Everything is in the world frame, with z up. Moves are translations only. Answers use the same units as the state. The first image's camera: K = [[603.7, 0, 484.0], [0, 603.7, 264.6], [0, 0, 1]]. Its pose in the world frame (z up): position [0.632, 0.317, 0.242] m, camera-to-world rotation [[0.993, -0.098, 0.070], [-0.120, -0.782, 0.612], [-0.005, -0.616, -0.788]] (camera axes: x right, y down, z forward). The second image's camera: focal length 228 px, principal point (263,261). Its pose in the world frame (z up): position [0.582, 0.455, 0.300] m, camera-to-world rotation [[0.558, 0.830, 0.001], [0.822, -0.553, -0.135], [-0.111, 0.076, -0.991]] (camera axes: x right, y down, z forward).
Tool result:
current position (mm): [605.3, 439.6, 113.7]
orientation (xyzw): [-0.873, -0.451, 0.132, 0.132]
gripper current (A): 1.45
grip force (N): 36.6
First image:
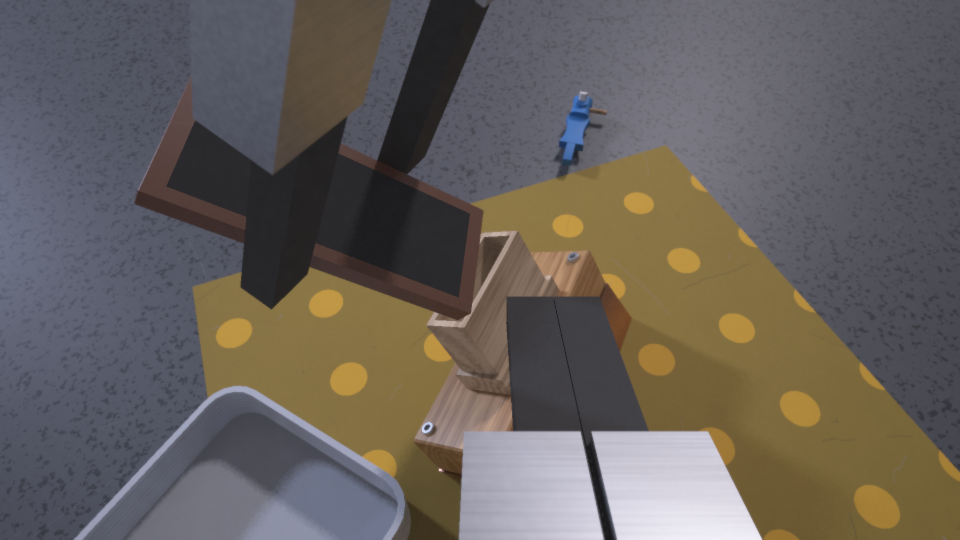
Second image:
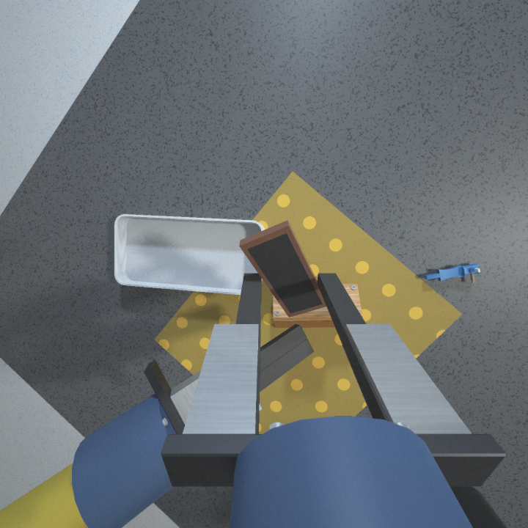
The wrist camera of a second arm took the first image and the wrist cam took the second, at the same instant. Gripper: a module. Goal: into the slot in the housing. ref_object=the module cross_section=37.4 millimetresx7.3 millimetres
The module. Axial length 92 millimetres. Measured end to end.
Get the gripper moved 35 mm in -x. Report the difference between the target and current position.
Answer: [-35.0, 0.0, 0.0]
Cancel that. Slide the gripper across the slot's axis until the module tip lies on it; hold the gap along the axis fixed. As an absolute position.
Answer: [598.5, 460.2, 104.7]
